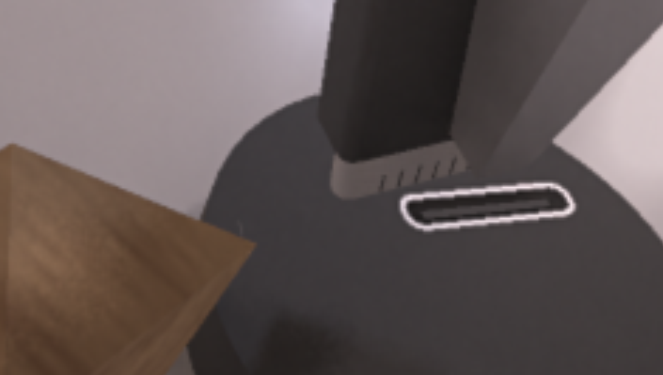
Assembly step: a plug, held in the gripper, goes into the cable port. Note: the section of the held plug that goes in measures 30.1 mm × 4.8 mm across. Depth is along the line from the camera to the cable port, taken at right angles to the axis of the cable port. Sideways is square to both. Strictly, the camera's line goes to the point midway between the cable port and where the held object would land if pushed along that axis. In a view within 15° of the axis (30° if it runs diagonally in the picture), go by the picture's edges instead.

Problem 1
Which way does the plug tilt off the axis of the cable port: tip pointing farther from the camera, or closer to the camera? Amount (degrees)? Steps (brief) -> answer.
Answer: Tip at (432, 165)
10 mm back along its center line: (448, 114)
If it were straight, that would be at (465, 114)
The difference has a component of 7.9 px closer to the camera
At about 4.68 px/mm, that's 7.9 / 4.68 = 1.7 mm
Its top leans asin(1.7 / 10) = 10° that way, so its tip points farther from the camera
Answer: 10° farther
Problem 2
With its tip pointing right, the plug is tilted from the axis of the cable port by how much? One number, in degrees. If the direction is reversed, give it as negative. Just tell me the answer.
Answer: 10
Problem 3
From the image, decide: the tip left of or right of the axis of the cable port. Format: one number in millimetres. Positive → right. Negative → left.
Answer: -10.0
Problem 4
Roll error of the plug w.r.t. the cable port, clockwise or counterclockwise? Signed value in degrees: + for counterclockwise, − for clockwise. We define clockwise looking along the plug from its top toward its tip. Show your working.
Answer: Across its tip, its midline runs from (332, 190) to (529, 141)
Matched to the cable port, that would run from (332, 190) to (528, 141)
So it's rolled about 0°
Answer: 0
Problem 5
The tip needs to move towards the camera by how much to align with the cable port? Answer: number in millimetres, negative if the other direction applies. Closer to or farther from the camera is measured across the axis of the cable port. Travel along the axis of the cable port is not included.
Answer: -14.4
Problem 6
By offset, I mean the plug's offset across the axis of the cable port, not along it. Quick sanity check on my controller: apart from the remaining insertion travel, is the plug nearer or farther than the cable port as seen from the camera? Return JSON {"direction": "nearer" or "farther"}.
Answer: {"direction": "nearer"}
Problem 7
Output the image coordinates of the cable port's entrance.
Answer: (489, 205)
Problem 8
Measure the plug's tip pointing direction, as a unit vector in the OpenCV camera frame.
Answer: [-0.02, 0.58, 0.81]
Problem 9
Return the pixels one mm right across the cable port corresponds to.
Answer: 6.6
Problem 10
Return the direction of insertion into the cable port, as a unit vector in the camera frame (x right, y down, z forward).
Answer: [-0.26, 0.60, 0.76]
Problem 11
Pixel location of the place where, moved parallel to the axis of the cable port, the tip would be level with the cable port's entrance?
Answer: (397, 221)
